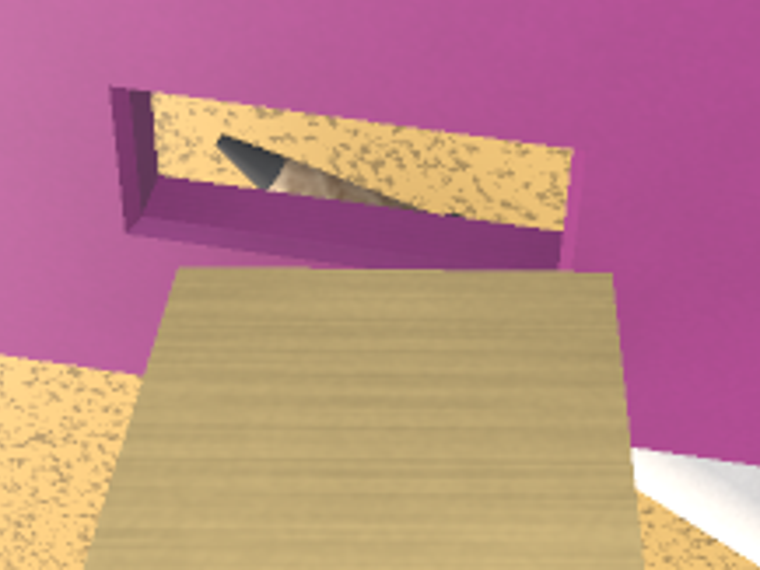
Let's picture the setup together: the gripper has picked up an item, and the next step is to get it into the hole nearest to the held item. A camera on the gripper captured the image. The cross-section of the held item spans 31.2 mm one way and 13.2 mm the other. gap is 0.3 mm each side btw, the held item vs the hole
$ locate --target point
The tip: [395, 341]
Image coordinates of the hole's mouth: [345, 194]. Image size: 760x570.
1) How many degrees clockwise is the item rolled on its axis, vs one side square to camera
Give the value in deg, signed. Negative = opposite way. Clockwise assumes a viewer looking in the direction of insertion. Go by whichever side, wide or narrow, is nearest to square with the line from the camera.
-4

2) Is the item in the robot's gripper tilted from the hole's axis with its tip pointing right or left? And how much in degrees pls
Left, 4 deg

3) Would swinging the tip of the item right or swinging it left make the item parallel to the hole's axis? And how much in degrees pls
Right, 4 deg

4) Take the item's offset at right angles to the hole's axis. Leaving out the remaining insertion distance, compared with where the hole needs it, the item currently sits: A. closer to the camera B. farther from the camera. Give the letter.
B

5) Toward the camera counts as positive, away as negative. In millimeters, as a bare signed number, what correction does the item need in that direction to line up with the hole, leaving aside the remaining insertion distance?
10

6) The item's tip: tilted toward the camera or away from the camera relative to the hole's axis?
Away

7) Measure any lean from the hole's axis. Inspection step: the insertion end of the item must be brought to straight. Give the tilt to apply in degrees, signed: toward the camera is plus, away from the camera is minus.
18°

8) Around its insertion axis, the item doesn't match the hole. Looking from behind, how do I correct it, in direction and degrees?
Clockwise by 3°
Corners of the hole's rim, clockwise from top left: [124, 98], [570, 159], [556, 286], [137, 227]
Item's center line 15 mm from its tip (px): [381, 489]
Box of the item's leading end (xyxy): [189, 269, 601, 410]
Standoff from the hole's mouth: 4 mm
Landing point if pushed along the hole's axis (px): [405, 298]
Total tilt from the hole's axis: 19 deg
